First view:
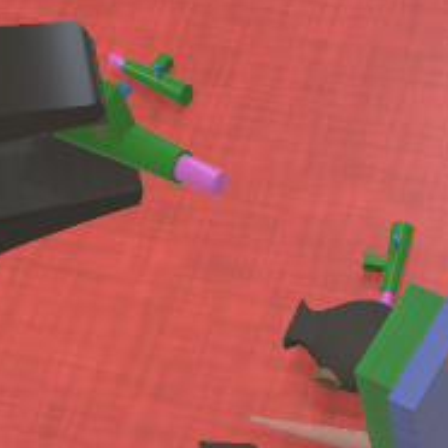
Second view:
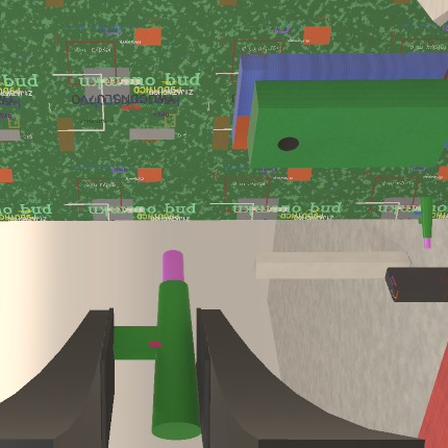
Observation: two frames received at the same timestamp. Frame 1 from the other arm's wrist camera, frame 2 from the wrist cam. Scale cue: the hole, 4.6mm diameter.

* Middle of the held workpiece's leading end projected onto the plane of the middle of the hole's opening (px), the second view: (170, 145)
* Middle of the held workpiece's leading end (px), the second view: (172, 255)
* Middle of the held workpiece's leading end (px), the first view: (220, 184)
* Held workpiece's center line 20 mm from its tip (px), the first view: (112, 135)
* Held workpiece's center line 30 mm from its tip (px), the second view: (176, 408)
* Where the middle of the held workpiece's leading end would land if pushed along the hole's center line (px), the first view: (377, 256)
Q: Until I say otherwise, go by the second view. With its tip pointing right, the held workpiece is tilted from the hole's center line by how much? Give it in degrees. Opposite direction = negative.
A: 0
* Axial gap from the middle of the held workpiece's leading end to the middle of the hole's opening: 0.0281 m
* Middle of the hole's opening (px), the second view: (288, 144)
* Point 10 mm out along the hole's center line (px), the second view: (294, 180)
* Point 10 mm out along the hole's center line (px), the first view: (340, 317)
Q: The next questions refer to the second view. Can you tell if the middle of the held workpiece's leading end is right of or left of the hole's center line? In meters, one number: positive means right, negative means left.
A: -0.0252
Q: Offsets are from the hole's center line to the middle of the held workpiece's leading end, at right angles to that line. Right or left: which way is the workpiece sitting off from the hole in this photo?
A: left
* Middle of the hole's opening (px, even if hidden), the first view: (390, 341)
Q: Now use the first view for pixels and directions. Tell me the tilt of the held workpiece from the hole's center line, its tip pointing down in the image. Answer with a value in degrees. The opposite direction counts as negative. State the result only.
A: 0
